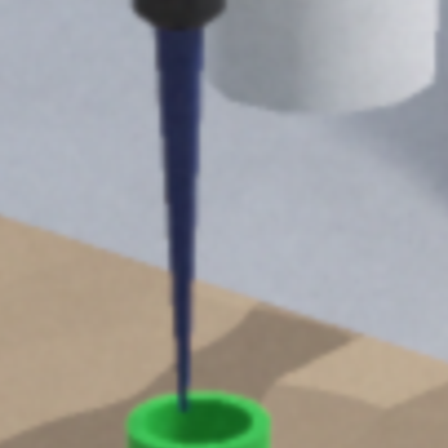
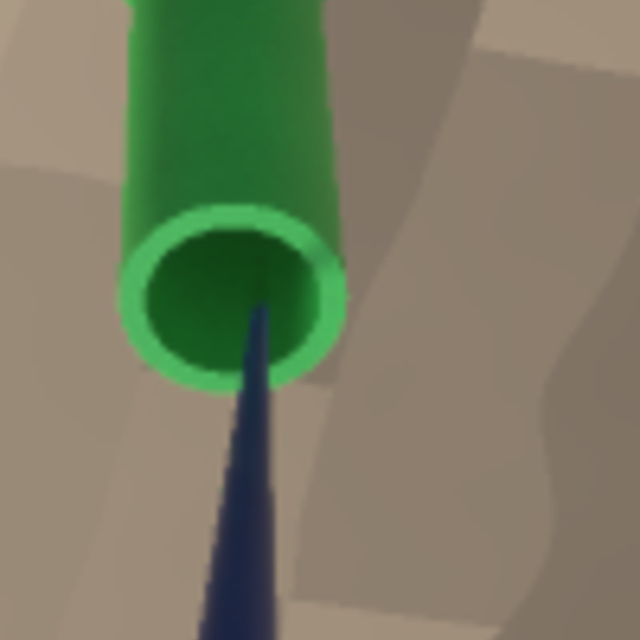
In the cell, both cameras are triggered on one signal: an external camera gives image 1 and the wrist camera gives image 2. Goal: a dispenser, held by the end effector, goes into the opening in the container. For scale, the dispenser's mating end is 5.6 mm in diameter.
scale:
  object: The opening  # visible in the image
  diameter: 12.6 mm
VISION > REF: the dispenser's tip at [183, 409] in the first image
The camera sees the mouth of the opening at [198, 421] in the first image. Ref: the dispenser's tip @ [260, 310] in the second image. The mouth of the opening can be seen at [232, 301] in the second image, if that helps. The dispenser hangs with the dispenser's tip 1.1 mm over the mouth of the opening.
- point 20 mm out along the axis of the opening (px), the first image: [195, 259]
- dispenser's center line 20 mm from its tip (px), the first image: [181, 255]
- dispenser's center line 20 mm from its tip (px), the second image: [249, 463]
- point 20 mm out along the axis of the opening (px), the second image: [236, 473]
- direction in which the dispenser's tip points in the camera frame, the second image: [0.06, -0.45, 0.89]
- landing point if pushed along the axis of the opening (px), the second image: [259, 302]
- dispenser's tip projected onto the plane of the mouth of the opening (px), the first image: [183, 418]
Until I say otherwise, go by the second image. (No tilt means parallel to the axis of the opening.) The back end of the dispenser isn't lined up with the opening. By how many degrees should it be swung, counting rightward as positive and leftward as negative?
+3°
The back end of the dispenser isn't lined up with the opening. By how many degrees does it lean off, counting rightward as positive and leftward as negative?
-3°
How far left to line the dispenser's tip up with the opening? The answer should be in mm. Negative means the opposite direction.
1.9
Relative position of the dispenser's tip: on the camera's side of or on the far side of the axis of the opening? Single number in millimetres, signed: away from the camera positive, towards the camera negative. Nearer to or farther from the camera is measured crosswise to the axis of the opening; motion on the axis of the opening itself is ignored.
0.1
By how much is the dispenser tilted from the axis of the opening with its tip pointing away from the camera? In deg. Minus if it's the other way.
5
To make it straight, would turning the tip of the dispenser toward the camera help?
Yes
